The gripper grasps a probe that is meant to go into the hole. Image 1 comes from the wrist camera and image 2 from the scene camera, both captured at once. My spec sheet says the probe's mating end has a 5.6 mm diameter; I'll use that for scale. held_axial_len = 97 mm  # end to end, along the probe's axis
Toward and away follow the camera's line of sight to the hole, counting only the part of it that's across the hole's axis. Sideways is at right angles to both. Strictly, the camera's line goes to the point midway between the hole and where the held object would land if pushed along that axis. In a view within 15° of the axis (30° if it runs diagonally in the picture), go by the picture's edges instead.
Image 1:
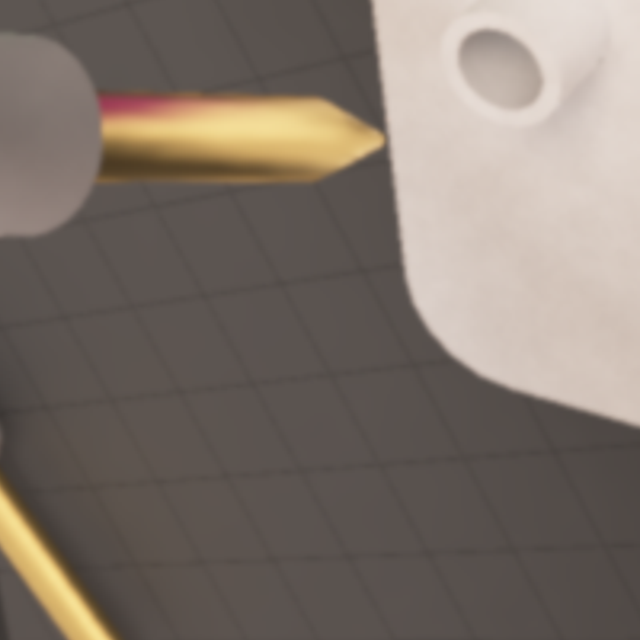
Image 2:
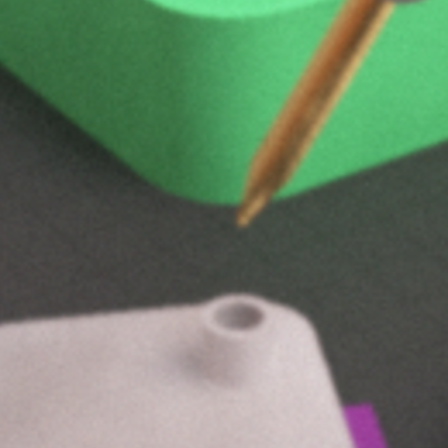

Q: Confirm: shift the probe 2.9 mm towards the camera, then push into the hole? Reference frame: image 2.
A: No. Swing the probe's rear end 29 degrees left and 11 degrees towards the camera, pivoting on its tip. Then make that move, and slide it straight in.

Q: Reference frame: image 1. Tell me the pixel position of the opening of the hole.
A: [499, 69]

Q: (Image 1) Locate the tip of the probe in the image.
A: [378, 139]

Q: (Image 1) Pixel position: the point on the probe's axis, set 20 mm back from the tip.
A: [206, 137]

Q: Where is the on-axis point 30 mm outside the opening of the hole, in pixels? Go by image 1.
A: [280, 293]

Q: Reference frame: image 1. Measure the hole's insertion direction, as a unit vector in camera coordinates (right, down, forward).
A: [0.63, -0.46, 0.62]

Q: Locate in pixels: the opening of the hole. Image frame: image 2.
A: [238, 316]

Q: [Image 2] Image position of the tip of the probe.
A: [238, 224]

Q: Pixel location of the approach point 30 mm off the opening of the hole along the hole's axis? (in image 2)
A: [238, 114]

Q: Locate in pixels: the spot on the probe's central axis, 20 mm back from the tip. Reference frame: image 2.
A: [315, 94]

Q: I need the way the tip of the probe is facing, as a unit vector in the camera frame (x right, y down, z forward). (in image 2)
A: [-0.50, 0.82, 0.28]

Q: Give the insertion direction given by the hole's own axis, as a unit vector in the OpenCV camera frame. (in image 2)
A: [-0.03, 0.85, 0.52]

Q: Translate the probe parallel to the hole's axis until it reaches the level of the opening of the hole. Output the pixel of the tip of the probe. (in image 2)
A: [239, 304]

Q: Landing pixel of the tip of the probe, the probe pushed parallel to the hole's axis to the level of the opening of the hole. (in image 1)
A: [463, 55]

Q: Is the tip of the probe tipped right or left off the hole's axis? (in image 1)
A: Right

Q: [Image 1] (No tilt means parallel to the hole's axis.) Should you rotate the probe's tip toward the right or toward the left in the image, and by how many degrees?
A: Toward the left, 23°
